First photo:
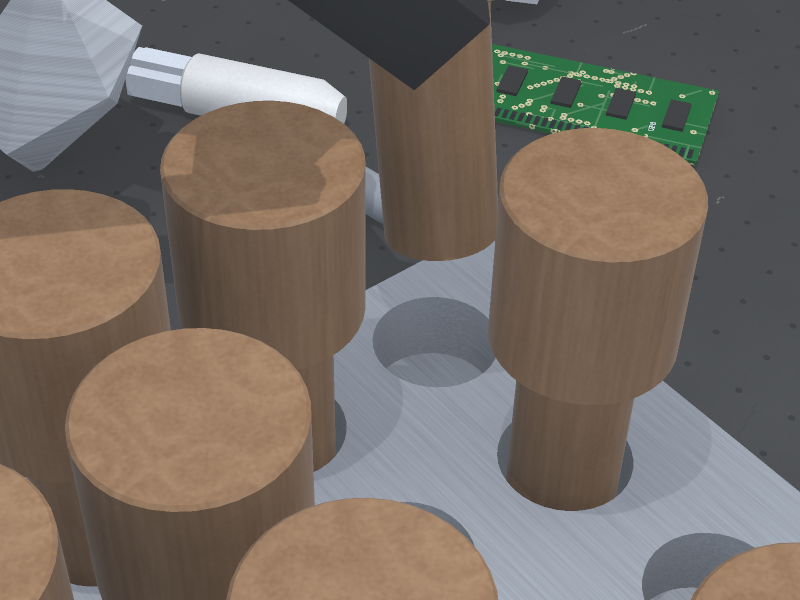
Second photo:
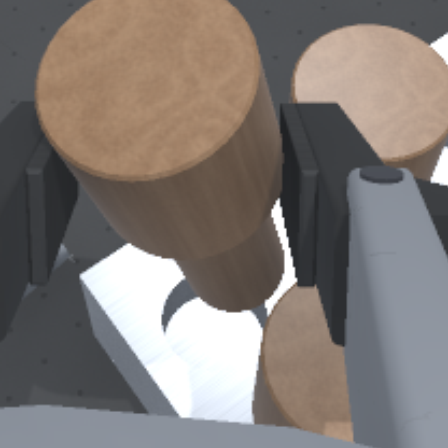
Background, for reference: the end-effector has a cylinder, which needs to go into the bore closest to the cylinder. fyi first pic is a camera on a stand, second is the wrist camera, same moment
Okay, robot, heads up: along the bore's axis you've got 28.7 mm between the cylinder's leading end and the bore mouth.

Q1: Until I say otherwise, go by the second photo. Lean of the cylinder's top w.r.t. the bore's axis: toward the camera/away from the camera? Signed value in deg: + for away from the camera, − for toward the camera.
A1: -5.4
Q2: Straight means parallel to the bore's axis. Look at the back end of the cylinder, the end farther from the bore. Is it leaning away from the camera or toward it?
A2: Toward it
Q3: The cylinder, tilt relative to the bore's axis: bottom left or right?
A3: right
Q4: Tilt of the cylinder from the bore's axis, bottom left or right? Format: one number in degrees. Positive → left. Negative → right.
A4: -10.6
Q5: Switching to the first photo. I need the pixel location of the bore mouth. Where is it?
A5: (435, 340)
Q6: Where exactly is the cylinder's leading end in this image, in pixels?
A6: (441, 230)
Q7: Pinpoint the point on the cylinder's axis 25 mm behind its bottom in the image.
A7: (432, 88)
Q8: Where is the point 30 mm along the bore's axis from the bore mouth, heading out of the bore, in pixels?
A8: (441, 210)
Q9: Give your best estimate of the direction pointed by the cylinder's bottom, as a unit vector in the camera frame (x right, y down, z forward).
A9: [0.07, 0.83, 0.55]
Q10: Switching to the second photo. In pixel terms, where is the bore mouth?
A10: (215, 318)
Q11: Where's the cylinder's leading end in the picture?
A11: (235, 263)
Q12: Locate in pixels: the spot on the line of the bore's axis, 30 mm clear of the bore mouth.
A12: (217, 259)
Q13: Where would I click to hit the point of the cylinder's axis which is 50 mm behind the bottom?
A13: (179, 147)
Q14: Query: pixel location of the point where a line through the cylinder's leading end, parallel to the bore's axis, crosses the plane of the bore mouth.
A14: (231, 319)
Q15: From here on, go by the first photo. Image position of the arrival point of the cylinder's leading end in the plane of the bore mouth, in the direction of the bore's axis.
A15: (435, 354)
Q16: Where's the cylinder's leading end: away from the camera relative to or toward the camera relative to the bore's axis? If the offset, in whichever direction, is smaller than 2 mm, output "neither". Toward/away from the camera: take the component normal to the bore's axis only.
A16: toward
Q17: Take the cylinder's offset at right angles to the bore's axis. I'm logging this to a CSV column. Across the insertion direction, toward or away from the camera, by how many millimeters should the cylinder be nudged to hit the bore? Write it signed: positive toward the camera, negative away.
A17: -3.4
